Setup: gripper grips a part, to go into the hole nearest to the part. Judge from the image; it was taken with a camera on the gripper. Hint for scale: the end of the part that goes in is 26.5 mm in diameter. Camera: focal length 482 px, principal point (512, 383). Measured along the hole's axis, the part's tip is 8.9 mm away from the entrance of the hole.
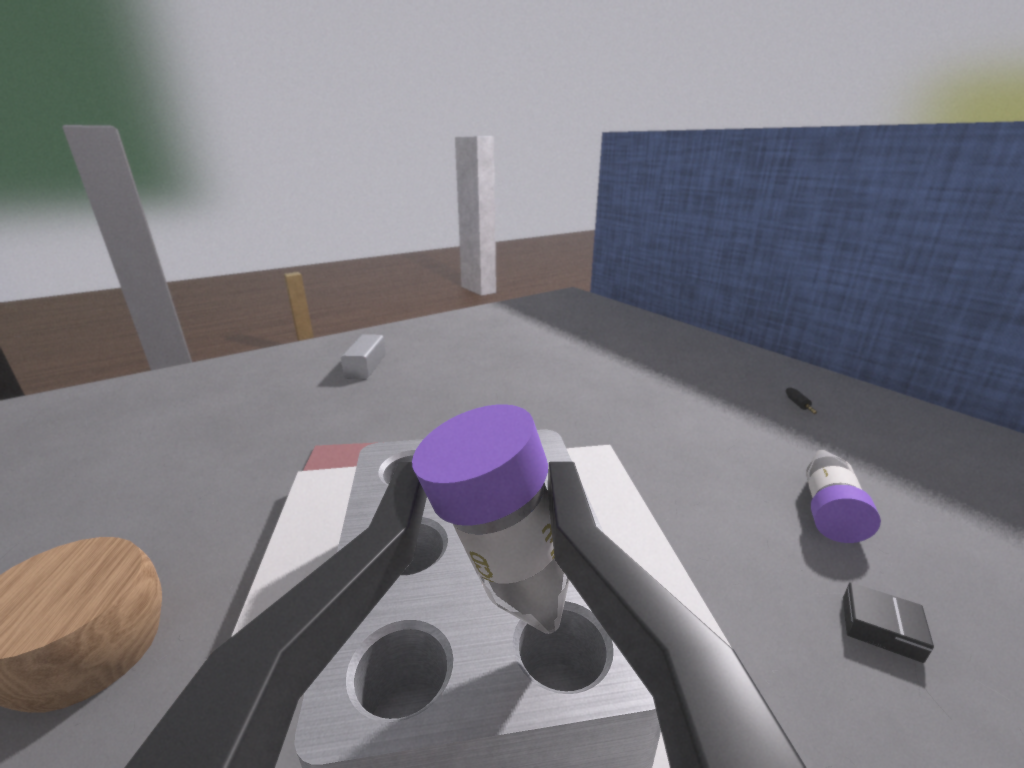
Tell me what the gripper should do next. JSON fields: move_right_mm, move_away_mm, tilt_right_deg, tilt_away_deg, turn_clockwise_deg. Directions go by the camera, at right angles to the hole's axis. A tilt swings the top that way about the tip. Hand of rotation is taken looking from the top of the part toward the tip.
{"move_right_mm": 4.4, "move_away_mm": 0.5, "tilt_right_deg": 17, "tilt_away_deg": 3, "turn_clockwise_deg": 0}

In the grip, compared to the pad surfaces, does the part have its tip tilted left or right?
right
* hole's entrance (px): (562, 643)
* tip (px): (549, 623)
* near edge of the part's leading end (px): (549, 633)
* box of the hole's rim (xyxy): [519, 605, 606, 687]
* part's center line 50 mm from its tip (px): (499, 504)
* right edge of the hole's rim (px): (606, 648)
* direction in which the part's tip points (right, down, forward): [0.30, 0.85, 0.43]
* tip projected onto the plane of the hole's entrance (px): (548, 642)
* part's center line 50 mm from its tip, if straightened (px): (556, 496)
